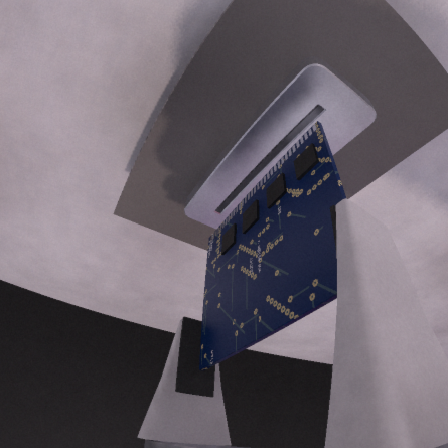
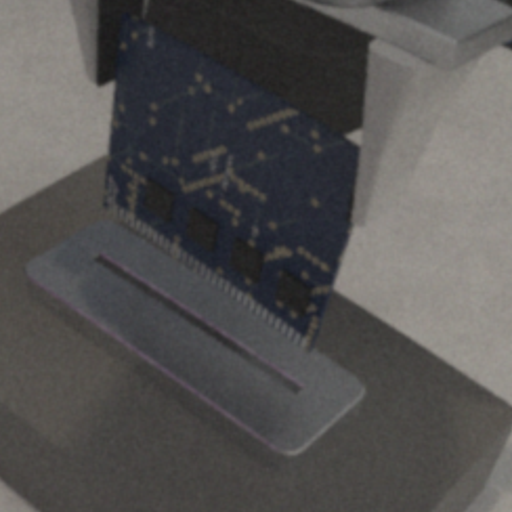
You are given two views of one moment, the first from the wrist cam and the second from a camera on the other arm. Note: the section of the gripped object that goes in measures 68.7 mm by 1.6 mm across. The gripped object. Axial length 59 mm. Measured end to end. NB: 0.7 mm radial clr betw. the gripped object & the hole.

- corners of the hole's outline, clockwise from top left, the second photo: (92, 257), (100, 252), (303, 386), (295, 392)
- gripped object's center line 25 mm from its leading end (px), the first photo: (257, 239)
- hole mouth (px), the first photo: (261, 166)
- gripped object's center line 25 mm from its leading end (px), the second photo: (217, 197)
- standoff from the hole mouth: 13.6 mm

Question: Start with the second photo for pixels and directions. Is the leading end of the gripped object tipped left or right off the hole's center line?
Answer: left

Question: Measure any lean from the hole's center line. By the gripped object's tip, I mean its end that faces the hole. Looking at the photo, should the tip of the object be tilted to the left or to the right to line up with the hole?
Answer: To the right.
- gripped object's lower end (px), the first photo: (256, 187)
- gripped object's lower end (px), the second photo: (202, 274)
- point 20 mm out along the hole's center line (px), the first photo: (260, 202)
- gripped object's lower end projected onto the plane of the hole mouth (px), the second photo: (198, 313)
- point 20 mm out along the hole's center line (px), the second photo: (198, 258)
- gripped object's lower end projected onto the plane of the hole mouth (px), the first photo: (257, 164)
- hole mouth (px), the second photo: (192, 317)
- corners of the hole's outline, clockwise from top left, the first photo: (318, 105), (324, 110), (220, 214), (215, 211)

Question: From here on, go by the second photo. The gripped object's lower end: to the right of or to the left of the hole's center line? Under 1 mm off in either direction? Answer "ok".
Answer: right

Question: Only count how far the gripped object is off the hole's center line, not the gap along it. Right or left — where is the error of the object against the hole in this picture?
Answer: Right

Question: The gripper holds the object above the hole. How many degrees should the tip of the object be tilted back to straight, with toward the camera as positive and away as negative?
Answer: +2.5°

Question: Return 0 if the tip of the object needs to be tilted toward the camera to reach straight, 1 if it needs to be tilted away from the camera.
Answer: 0

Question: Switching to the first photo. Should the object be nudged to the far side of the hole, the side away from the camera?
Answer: Yes

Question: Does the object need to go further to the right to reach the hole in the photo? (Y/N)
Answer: Y

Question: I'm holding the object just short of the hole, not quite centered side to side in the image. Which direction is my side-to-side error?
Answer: Leftward.

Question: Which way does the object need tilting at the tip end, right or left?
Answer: Right

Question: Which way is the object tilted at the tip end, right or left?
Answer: Left
